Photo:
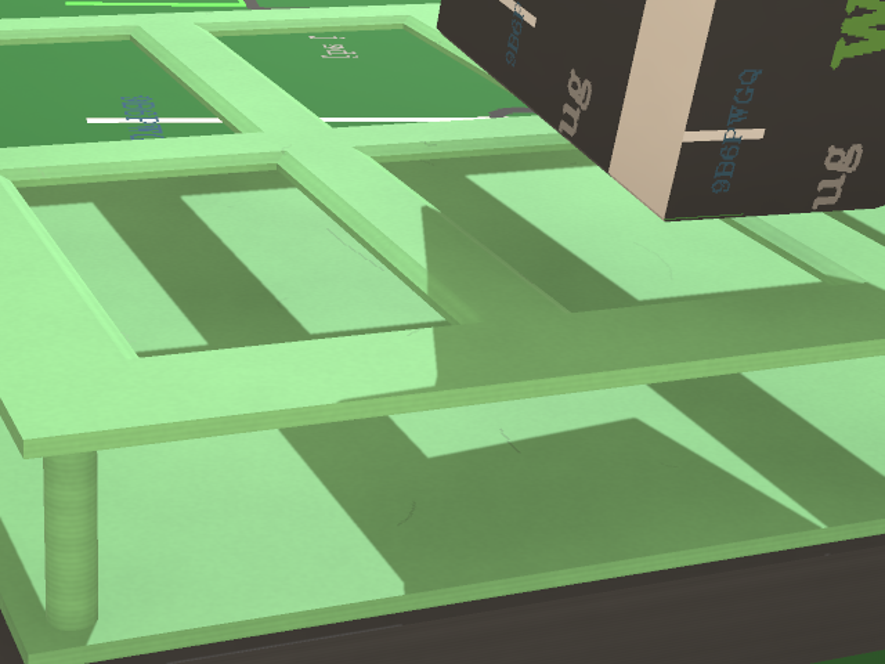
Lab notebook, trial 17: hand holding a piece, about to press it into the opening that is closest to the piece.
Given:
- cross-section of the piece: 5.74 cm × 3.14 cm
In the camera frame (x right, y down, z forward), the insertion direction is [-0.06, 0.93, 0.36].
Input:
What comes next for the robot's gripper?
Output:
Swing the piece's back end 7° left and 6° away from the camera, pivoting on its lower end. Turn it 4° clockwise, as seen from its back end. Move the piece 6.1 mm left and 2.6 mm toward the camera. Then push it straight in.
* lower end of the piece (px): [646, 117]
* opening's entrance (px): [589, 208]
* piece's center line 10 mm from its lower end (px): [664, 42]
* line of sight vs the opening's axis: 72°
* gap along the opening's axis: 11.7 mm
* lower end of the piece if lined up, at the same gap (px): [597, 118]
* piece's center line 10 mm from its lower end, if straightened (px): [654, 38]
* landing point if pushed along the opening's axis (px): [638, 206]
